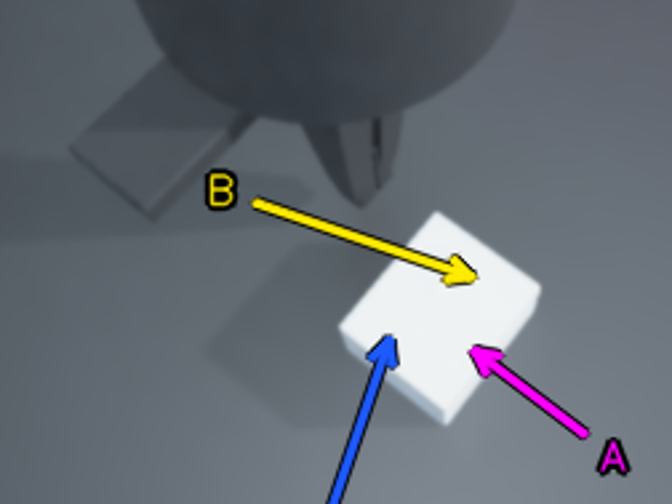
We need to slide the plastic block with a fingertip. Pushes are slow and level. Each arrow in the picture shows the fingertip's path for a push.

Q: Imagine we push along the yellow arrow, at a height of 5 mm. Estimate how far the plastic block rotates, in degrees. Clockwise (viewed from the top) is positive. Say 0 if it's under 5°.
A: 27
